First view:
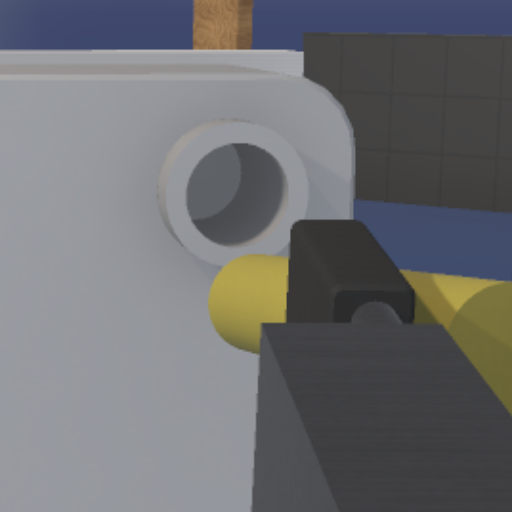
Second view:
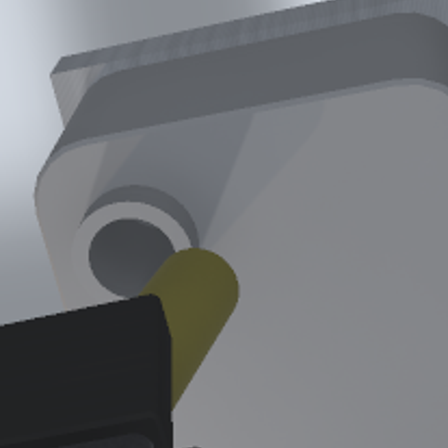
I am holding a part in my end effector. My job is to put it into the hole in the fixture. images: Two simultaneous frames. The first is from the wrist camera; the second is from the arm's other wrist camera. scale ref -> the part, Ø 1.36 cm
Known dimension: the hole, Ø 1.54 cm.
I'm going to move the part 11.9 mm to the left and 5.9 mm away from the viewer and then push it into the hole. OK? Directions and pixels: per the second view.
Not yet. Swing the part's tail end 9° to the right and 3° away from the viewer, pivoting on its tip. Then make that move, and push it straight in.
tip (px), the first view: (254, 302)
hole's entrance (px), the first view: (237, 195)
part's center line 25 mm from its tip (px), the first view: (326, 316)
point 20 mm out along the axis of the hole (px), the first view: (271, 213)
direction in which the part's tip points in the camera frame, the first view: [-0.23, -0.07, 0.97]
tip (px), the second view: (197, 288)
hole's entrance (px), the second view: (132, 259)
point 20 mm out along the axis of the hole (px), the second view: (112, 313)
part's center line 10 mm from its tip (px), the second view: (181, 311)
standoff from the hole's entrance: 14.3 mm
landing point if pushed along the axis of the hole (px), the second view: (207, 250)
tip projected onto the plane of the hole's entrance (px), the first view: (231, 284)
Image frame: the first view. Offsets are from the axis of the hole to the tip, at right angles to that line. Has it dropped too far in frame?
Yes
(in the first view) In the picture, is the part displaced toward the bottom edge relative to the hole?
Yes
